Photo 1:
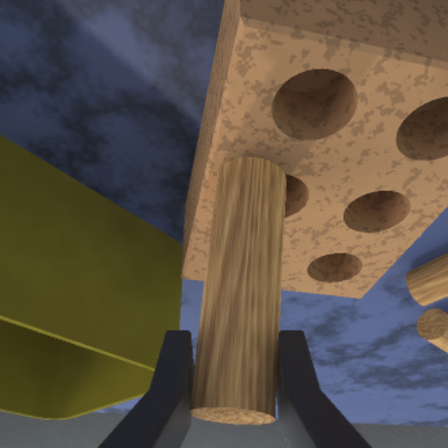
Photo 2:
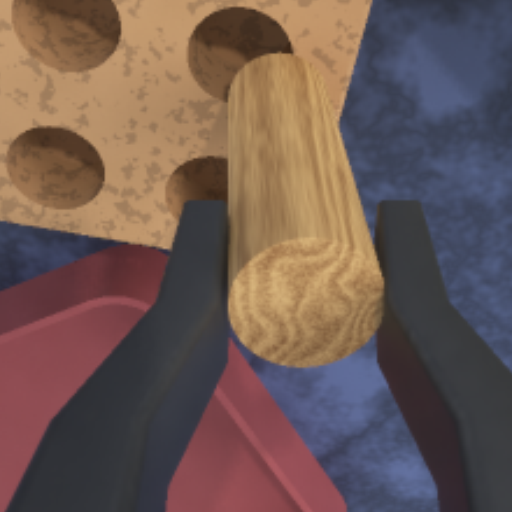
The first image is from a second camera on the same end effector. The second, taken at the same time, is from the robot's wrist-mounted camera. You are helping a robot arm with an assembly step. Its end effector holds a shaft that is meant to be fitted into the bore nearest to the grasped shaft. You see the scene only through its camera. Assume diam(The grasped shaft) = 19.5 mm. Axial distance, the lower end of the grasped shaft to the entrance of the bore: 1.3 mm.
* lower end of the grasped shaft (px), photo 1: (251, 180)
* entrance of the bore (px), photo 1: (274, 197)
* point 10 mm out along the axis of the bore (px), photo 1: (276, 224)
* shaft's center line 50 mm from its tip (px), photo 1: (237, 349)
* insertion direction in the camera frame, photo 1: [0.00, -0.88, 0.47]
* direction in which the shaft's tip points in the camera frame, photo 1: [0.08, -0.92, 0.39]
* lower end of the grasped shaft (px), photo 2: (278, 100)
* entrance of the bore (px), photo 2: (240, 57)
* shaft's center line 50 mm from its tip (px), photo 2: (297, 236)
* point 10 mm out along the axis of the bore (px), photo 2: (236, 80)
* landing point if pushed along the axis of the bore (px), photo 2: (278, 97)
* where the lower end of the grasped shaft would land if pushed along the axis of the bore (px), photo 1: (251, 177)
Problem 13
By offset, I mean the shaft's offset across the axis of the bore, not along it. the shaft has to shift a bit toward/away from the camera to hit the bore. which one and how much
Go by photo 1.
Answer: away, 9.1 mm
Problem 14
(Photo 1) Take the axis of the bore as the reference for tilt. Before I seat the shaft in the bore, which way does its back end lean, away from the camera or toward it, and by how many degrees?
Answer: Away from the camera, by 4.2 degrees.
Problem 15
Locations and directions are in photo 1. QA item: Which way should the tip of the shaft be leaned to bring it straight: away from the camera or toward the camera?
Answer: The tip should be leaned 4.2° away from the camera.
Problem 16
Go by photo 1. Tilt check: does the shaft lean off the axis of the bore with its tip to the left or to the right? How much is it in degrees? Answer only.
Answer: right, 4.9°
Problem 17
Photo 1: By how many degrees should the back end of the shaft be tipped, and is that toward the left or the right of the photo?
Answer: 4.9°, toward the right.
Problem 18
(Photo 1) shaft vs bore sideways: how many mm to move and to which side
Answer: 6.5 mm, right
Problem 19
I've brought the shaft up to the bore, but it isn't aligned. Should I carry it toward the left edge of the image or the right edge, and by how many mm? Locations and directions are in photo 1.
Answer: The right edge, 6.5 mm
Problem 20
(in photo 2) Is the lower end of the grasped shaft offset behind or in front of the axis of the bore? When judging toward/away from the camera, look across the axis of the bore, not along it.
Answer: behind
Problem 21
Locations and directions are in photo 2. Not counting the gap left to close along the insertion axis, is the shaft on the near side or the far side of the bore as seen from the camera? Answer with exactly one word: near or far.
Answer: far
